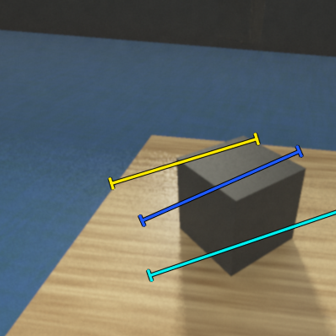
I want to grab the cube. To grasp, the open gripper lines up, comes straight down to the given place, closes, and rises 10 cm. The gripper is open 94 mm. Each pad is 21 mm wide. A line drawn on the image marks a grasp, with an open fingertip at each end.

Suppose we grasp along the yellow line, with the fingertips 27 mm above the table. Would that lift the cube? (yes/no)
no
